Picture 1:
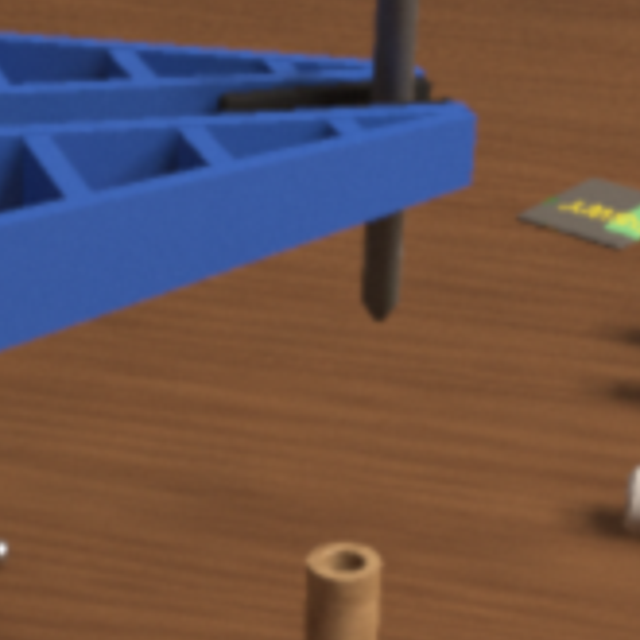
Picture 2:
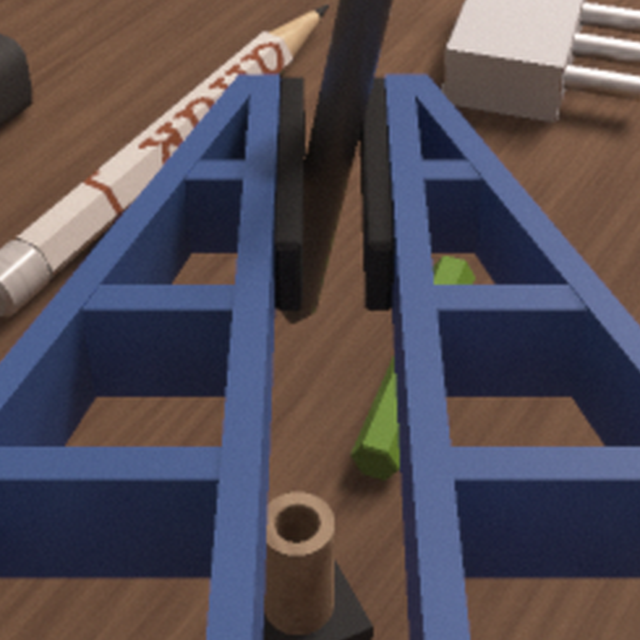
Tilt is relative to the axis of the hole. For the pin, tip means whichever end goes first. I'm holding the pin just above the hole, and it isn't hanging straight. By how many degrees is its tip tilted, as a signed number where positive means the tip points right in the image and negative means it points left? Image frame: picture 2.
-9°

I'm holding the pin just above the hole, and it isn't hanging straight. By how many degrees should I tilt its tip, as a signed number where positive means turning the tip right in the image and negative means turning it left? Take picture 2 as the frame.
9°

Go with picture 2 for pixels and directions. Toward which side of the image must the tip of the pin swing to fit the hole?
Right

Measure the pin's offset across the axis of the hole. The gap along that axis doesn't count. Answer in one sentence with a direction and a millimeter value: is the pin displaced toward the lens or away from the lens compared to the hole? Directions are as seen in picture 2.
It is displaced 2 mm away from the lens.

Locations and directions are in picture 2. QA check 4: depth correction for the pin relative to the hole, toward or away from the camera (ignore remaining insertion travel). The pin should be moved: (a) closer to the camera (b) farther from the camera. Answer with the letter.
a

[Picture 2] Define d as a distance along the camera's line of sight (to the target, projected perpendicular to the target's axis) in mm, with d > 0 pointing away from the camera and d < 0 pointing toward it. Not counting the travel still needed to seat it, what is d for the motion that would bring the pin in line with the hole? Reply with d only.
-2

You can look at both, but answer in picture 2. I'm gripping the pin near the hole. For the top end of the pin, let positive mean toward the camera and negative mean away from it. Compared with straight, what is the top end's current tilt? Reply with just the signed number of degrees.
4

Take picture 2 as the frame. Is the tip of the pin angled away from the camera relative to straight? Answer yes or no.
yes
